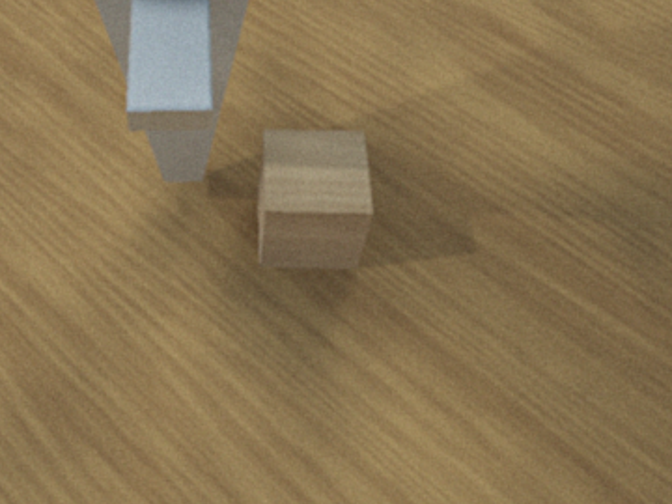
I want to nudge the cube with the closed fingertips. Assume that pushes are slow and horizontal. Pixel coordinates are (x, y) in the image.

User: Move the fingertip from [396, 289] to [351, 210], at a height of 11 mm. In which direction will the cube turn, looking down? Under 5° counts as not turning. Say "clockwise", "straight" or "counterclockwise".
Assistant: counterclockwise
